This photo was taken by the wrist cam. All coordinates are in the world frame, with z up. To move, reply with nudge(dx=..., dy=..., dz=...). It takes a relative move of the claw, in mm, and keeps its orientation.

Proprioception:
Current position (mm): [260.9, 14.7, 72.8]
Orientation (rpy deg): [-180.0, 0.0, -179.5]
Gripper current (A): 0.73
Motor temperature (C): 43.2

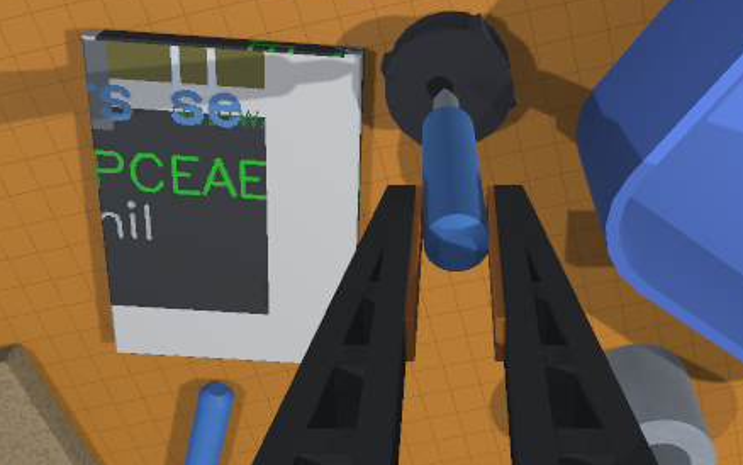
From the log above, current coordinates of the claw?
[260.9, 14.7, 72.8]
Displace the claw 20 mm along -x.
nudge(dx=-20.0, dy=0.0, dz=0.0)
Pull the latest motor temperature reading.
43.2 C
